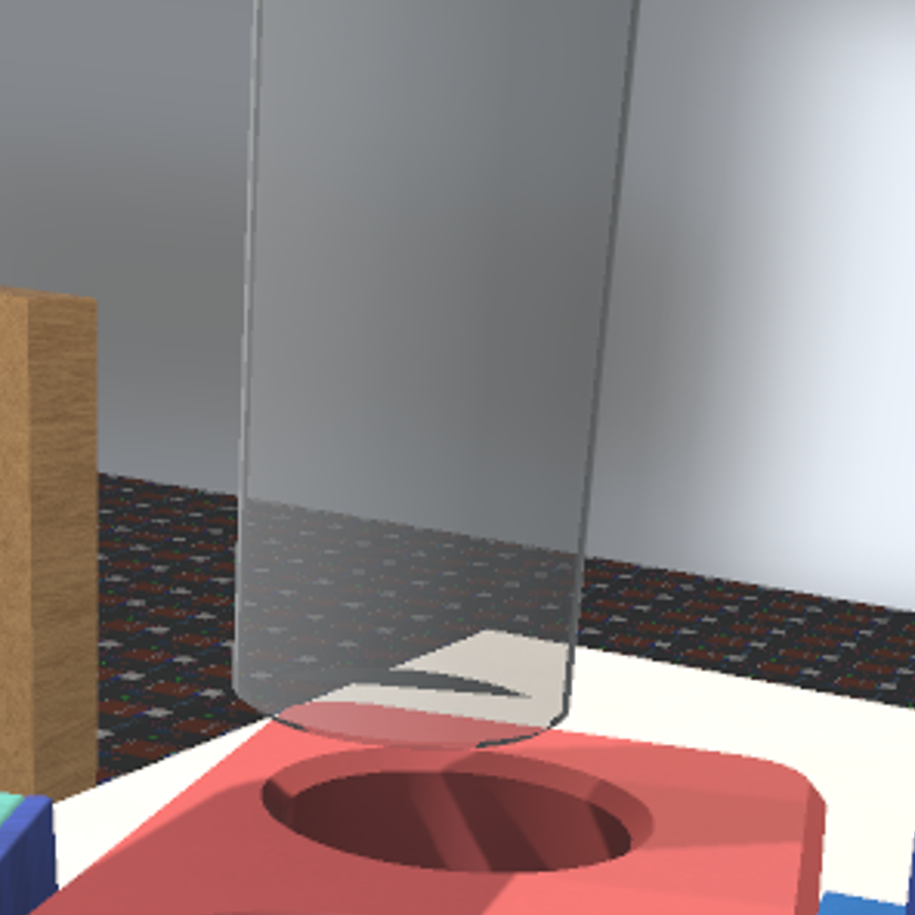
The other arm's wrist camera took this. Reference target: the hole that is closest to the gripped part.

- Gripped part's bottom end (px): x=402, y=705
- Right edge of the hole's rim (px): x=632, y=817
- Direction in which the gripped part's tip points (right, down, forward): [-0.10, 0.92, 0.37]
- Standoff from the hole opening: 8.5 mm
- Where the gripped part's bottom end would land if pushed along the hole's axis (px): x=395, y=802
